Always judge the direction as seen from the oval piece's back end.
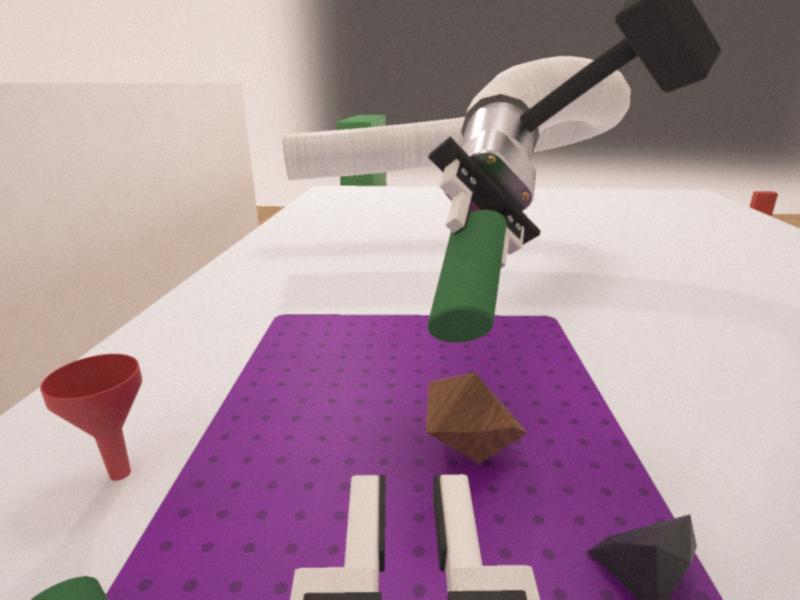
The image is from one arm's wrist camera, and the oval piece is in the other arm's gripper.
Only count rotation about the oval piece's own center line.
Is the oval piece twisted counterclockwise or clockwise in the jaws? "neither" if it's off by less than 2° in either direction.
Counterclockwise
